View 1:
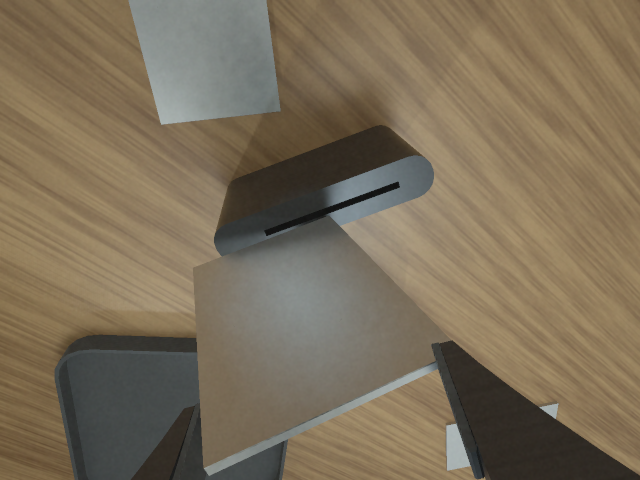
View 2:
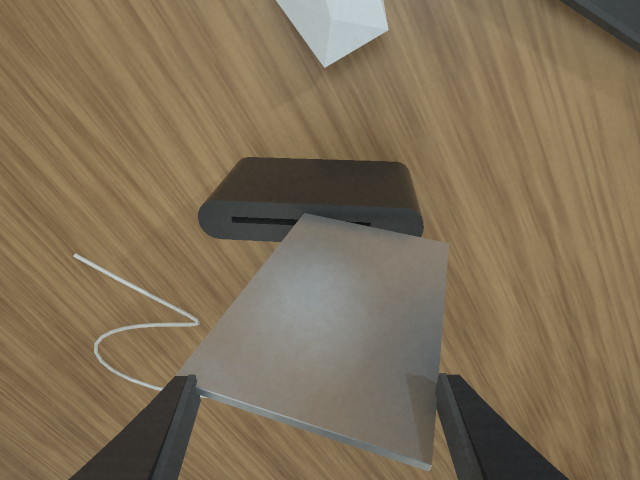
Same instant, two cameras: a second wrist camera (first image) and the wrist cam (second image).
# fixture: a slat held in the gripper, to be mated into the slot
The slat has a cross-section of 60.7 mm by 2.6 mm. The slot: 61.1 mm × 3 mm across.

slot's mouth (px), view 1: (331, 209)
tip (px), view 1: (263, 243)
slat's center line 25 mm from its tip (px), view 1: (275, 269)
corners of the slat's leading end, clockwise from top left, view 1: (192, 267), (329, 215), (330, 220), (195, 272)
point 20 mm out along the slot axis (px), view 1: (338, 229)
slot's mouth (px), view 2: (300, 222)
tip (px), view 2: (373, 230)
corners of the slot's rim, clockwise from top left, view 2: (231, 216), (370, 222), (370, 228), (231, 222)
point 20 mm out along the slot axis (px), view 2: (293, 245)
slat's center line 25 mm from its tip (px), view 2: (360, 260)
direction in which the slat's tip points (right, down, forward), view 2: [0.30, -0.47, 0.83]
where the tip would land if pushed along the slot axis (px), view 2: (373, 223)
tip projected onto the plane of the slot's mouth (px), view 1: (264, 236)
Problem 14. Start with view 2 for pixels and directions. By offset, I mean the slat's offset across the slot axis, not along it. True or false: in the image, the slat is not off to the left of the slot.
True
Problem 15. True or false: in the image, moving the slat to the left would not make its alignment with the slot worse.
True
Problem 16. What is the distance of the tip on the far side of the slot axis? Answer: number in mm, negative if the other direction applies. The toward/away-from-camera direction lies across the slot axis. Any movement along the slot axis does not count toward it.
-4.4
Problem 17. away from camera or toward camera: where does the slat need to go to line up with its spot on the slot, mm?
away from camera, 4.4 mm
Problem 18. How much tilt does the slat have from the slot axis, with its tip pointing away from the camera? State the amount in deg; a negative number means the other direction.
-1
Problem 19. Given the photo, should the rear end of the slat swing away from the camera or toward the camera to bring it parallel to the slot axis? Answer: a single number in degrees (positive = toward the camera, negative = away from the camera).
1
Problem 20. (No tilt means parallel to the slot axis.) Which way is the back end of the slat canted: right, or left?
It's canted left.
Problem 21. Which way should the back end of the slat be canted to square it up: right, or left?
It should be canted right.
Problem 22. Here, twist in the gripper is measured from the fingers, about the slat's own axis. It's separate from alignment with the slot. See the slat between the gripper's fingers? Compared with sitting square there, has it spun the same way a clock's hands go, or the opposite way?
It has spun the same way as a clock's hands, by 4°.
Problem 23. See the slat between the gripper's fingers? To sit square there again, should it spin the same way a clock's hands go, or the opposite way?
It should spin the opposite way to a clock's hands, by 4°.
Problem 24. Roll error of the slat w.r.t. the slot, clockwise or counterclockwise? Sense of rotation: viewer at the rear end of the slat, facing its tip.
clockwise
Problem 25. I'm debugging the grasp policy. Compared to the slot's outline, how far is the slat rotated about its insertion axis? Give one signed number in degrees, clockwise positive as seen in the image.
4°
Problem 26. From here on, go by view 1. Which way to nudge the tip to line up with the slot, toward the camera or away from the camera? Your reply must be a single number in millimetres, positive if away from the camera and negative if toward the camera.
-8.7
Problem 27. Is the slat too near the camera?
No
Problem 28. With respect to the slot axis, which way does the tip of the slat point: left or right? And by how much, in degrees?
11° left
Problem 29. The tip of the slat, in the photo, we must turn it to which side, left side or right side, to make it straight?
right
